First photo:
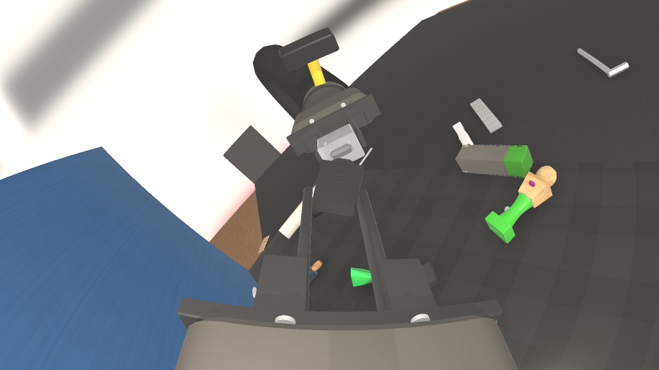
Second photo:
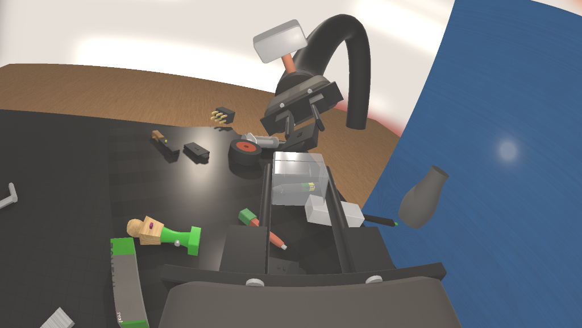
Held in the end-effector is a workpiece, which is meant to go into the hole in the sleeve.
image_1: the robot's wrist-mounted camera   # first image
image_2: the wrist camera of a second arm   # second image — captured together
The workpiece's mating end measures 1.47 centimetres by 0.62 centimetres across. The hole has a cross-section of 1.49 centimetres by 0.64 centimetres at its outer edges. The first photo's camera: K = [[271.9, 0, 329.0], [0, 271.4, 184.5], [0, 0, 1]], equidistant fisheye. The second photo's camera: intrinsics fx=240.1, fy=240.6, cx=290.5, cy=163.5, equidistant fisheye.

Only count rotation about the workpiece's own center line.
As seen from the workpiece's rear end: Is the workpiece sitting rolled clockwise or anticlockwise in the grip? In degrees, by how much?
0°
